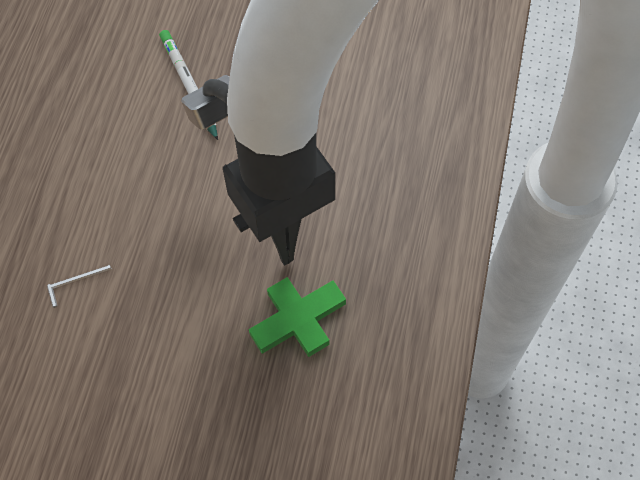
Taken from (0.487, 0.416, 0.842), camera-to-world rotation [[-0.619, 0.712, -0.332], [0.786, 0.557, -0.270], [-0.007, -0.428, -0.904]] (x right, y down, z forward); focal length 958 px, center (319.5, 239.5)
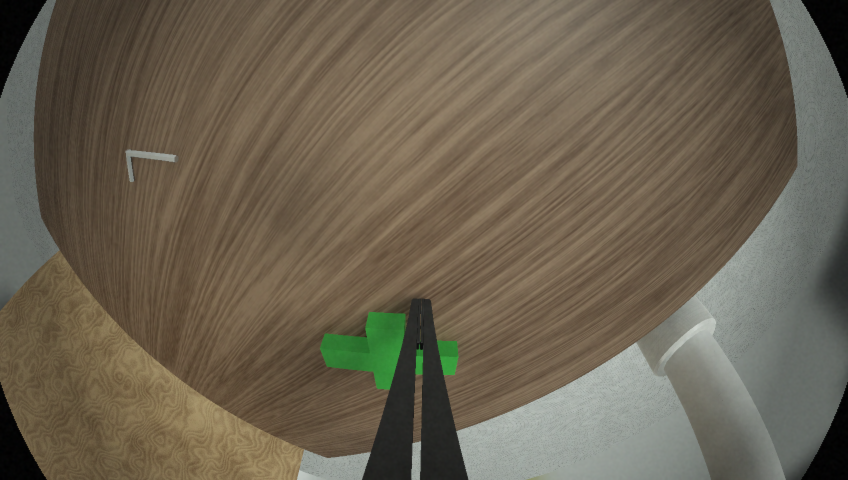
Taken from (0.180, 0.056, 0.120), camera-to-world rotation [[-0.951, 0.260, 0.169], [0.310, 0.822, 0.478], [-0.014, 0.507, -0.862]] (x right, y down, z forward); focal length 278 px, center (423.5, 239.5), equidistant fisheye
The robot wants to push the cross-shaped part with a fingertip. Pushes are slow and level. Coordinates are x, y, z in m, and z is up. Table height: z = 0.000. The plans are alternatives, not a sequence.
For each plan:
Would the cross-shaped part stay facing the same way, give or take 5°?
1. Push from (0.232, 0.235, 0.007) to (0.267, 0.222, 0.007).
No
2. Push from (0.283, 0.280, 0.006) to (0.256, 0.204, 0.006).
Yes
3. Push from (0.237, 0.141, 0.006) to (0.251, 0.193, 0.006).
Yes
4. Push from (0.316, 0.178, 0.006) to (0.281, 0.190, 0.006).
Yes
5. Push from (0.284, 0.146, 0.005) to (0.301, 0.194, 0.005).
No
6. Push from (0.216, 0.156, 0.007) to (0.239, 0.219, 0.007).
No
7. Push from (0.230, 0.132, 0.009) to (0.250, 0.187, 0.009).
Yes
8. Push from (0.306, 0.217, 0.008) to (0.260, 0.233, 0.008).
No
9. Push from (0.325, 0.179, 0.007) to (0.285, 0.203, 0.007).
No
